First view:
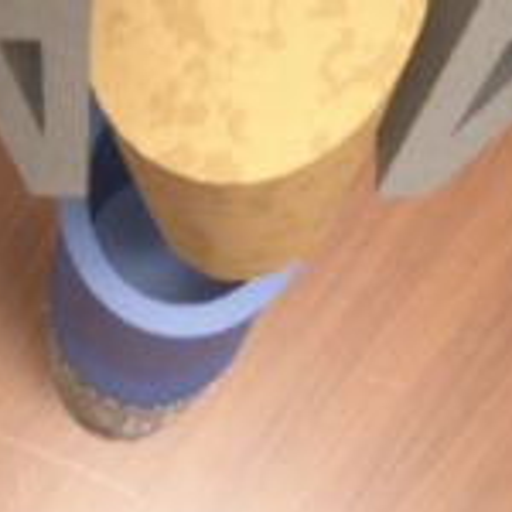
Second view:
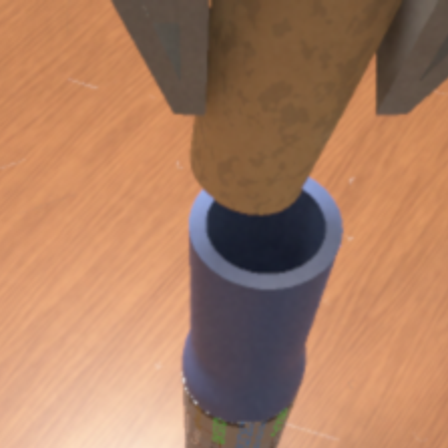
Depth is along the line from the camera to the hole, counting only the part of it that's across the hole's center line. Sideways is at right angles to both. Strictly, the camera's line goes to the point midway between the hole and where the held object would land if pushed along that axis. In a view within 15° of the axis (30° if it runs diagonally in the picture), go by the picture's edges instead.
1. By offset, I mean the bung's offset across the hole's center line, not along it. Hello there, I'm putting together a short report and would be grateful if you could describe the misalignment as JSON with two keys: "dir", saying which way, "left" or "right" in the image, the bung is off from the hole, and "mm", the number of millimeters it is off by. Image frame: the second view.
{"dir": "left", "mm": 5}

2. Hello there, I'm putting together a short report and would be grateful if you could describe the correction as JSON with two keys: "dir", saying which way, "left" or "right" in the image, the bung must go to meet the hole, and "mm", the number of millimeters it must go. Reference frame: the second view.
{"dir": "right", "mm": 5}

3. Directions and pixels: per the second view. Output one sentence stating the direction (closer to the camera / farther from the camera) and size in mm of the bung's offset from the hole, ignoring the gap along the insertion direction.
The bung is 1 mm farther from the camera.

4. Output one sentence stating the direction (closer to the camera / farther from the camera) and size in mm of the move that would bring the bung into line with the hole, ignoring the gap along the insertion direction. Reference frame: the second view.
Move it 1 mm closer to the camera.

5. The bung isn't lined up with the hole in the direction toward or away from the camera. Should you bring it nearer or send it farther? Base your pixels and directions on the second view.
Nearer

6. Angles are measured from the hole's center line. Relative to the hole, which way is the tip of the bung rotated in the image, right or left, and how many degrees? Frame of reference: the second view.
Left, 10 degrees
